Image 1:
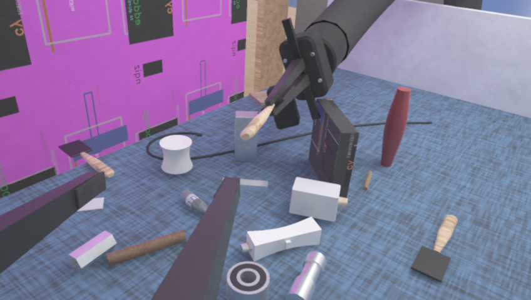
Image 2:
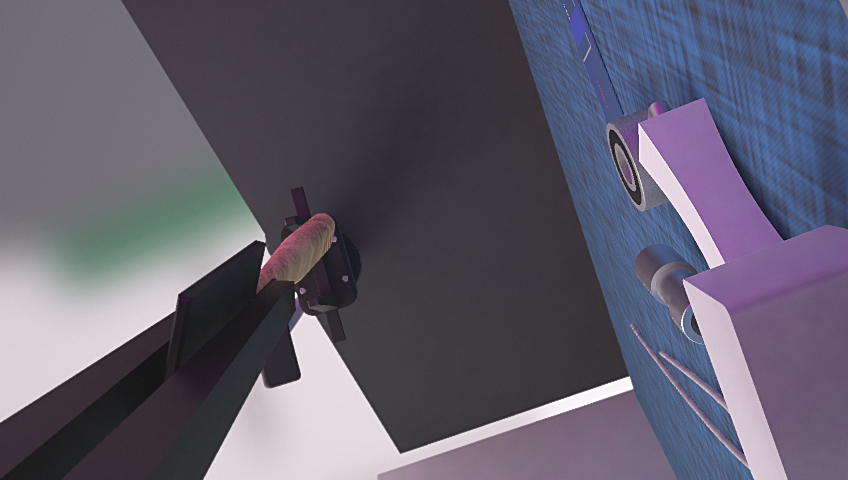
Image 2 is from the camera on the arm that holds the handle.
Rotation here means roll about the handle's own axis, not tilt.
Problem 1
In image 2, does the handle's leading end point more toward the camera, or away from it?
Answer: away

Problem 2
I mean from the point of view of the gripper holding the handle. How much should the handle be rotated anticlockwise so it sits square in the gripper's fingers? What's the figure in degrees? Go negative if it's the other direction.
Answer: +14.5

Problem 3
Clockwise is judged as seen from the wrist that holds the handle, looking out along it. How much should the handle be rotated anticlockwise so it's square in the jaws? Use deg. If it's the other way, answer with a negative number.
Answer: +14.5
